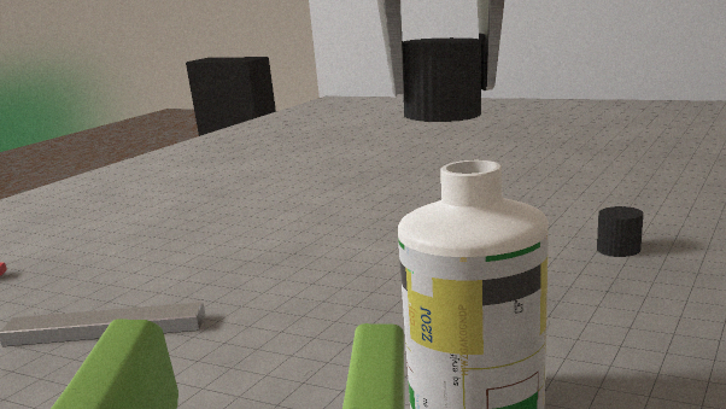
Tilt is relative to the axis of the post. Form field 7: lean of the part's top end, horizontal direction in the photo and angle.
Right, 2°
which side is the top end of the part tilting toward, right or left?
right
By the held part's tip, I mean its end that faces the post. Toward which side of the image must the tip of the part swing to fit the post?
Right
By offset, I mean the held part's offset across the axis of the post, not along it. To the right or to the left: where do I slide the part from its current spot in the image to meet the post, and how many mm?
To the right, 10.0 mm
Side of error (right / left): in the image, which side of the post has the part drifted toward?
Left
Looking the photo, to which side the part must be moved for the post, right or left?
Right
